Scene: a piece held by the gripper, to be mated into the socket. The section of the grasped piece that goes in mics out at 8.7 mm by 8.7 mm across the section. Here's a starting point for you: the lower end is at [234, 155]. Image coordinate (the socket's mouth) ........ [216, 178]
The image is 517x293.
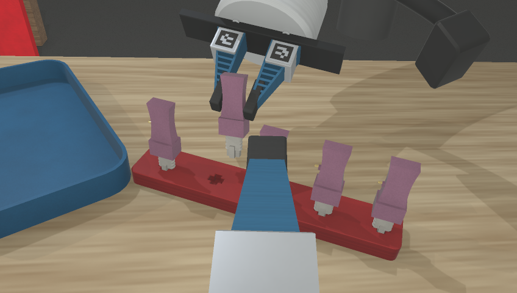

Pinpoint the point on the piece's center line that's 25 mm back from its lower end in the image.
[234, 120]

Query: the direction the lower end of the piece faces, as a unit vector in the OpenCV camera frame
[-0.03, 0.90, 0.43]

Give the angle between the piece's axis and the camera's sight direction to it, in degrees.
63

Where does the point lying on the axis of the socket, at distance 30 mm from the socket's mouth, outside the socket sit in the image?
[215, 142]

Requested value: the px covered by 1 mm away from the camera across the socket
1.0

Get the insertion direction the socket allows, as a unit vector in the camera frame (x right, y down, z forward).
[-0.06, 0.79, 0.61]

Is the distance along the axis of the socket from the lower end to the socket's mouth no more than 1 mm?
no

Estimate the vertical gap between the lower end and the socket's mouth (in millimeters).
12

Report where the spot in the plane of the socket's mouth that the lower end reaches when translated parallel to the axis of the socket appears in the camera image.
[233, 169]

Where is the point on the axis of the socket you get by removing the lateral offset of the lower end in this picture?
[216, 165]

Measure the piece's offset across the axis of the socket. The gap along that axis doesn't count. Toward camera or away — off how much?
10 mm away from the camera.

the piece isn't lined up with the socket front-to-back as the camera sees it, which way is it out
back, away from the camera

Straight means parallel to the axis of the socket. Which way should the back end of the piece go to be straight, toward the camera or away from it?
Toward the camera, by 13°.

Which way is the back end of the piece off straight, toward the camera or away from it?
Away from the camera, by 13°.

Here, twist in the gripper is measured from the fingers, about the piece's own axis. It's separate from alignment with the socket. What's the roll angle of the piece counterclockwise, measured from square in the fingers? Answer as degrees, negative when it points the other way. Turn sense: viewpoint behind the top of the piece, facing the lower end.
-1

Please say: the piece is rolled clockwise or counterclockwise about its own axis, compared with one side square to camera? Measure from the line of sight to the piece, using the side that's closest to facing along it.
clockwise

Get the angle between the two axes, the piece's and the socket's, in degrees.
13
